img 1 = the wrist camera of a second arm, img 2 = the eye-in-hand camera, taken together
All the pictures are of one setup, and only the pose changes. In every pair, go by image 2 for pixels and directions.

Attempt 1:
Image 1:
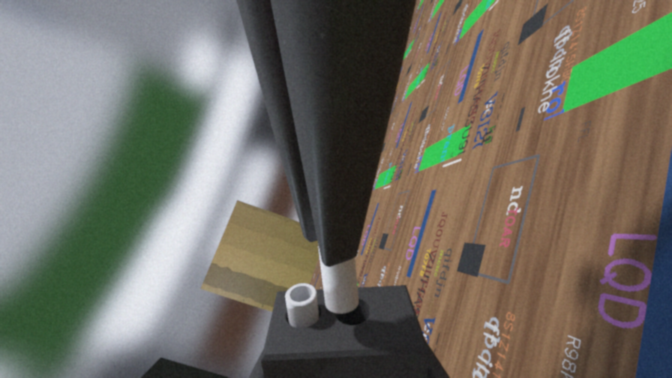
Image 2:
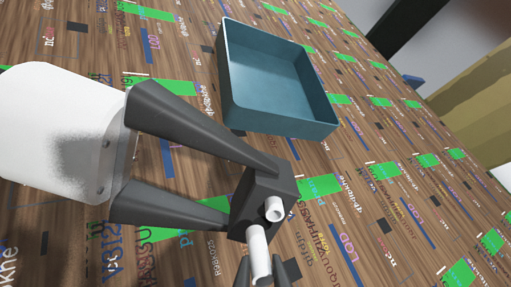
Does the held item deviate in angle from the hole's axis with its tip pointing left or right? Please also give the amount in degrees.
left, 7.1 degrees

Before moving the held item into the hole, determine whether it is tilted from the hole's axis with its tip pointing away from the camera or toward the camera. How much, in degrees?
toward, 0.5 degrees

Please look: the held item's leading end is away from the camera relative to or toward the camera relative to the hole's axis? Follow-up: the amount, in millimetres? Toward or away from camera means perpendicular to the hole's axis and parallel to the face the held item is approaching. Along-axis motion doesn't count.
toward, 6.0 mm
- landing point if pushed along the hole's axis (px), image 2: (254, 217)

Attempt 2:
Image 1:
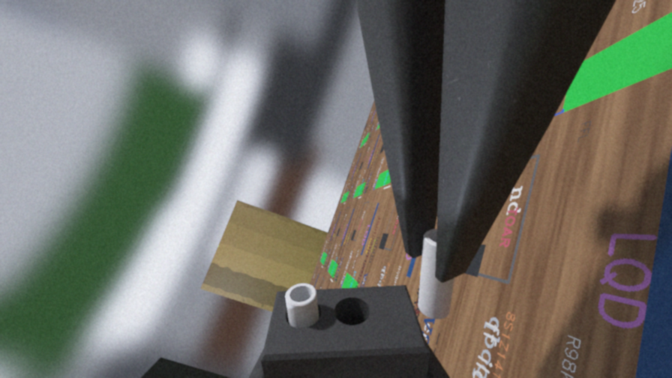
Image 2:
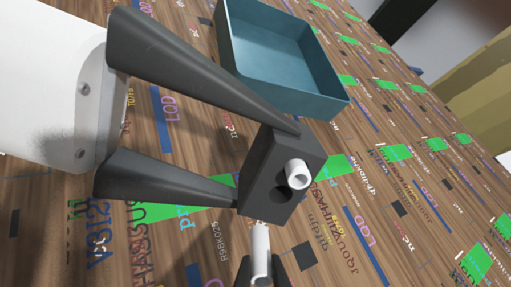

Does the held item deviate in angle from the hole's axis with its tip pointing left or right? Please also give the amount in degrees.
0.0 degrees

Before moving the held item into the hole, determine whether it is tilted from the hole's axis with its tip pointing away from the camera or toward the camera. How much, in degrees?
0.0 degrees

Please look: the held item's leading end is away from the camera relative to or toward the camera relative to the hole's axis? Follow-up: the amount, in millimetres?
away, 25.4 mm
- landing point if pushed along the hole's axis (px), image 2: (258, 230)
